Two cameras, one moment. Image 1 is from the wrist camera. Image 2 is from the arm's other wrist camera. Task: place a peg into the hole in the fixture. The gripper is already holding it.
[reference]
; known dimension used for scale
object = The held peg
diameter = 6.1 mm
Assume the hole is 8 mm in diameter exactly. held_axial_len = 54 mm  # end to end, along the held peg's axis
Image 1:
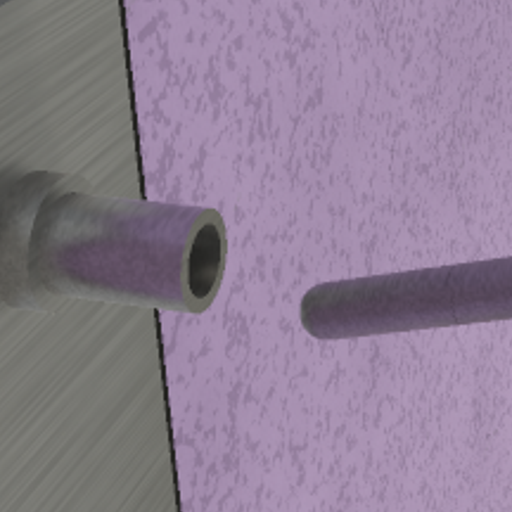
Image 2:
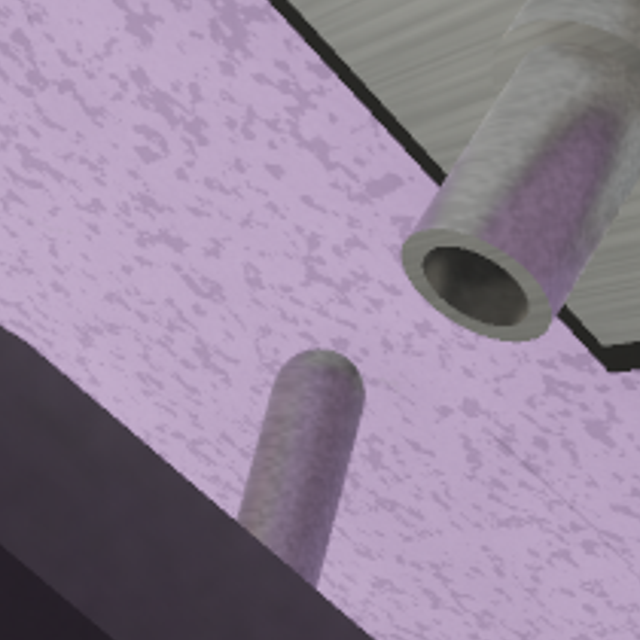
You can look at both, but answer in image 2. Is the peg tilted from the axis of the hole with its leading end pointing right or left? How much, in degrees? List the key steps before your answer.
Leading end at (329, 353)
10 mm back along its center line: (291, 497)
If it were straight, that would be at (251, 474)
The difference has a component of 46.0 px right
At about 15.75 px/mm, that's 46.0 / 15.75 = 2.9 mm
Its back end leans asin(2.9 / 10) = 17° that way, so its leading end points left
So: 17° left
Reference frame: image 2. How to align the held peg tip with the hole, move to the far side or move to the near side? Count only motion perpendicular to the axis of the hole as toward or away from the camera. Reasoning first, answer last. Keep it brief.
Image 2: leading end at (329, 353), hole at (475, 287)
Image 1: leading end at (304, 314), hole at (204, 260)
Let g be the gap along the axis, d the offset away from image 2's camera, and s the offset to the right in image 2
s ≈ -5.7 mm
In image 2 it looks 8.3 mm out along the axis: 0.87 g + 0.5 d + 0.01 s = 8.3
In image 1 it looks 4.3 mm across the axis (down is positive): -0.85 d - 0.52 s = 4.3
Solving: g = 10.5 mm, d = -1.6 mm
So: Far side
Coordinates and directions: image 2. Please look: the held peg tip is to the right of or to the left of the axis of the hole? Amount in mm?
5.7 mm left
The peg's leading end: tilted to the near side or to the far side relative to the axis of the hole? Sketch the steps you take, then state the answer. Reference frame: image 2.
If it were straight, the peg would be seen about 64° from end-on
It's seen about 70° from end-on
Its back end leans 70 - 64 = 6° to the far side, so its leading end points to the near side
So: Near side
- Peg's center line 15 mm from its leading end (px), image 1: (427, 298)
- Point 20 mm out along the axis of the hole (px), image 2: (327, 523)
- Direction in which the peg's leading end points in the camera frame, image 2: [0.26, -0.95, 0.19]
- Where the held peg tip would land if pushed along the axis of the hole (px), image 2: (408, 231)
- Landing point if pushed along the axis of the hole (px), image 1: (214, 302)
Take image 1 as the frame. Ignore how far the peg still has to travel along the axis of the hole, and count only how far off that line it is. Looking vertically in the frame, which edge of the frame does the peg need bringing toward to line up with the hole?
The top edge
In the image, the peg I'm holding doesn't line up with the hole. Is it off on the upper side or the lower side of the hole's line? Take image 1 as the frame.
lower
